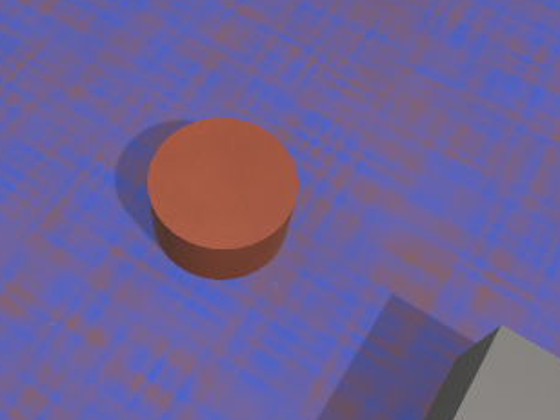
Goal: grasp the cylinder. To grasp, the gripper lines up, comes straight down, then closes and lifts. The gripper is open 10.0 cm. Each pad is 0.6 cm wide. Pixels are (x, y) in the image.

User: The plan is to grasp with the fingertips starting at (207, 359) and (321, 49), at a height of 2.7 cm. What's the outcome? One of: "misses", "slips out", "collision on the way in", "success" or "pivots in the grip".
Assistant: misses
